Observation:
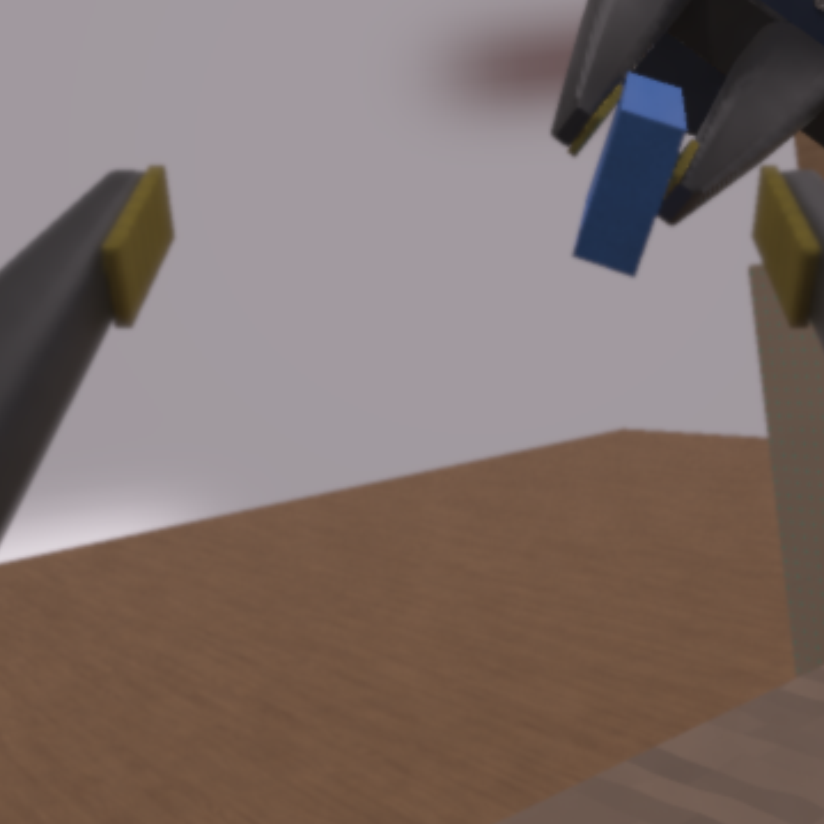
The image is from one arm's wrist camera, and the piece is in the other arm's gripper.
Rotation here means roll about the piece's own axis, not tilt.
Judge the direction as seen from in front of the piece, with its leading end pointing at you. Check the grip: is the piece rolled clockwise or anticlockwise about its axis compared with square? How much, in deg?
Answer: Anticlockwise, 19 degrees
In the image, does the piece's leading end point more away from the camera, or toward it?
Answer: Toward
